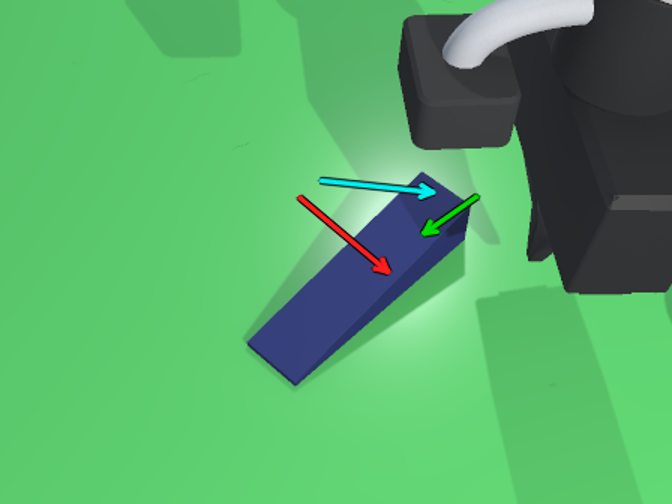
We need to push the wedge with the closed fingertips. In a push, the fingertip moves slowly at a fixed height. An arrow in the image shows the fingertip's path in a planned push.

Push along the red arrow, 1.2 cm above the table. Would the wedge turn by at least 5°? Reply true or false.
true
